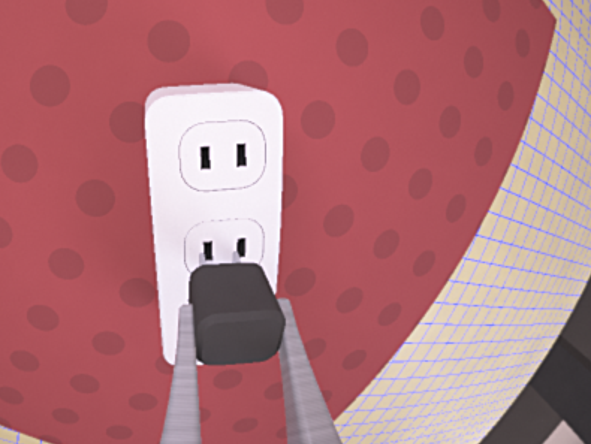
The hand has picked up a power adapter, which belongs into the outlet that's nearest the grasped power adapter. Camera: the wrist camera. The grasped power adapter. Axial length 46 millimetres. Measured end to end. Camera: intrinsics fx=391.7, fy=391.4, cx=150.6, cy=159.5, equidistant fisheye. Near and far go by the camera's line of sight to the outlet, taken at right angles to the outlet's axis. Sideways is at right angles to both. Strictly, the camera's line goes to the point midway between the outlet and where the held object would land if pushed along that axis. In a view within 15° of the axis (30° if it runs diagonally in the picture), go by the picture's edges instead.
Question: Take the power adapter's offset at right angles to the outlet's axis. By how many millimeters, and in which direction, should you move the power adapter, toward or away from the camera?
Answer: 2.4 mm toward the camera
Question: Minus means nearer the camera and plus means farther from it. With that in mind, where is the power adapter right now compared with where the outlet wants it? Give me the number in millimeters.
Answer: +2.4 mm
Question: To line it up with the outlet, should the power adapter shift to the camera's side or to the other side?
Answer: the camera's side
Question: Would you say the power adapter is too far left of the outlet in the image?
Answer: Yes
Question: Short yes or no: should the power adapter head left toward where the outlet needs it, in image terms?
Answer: No
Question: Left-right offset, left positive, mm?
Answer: 3.7 mm
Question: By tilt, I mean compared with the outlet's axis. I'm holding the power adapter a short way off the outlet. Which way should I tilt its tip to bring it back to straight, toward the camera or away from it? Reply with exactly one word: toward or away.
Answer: away
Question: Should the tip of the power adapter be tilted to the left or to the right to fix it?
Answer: The tip should be tilted to the left.
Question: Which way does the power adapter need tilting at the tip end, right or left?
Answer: Left
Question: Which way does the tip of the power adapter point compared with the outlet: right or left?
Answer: Right
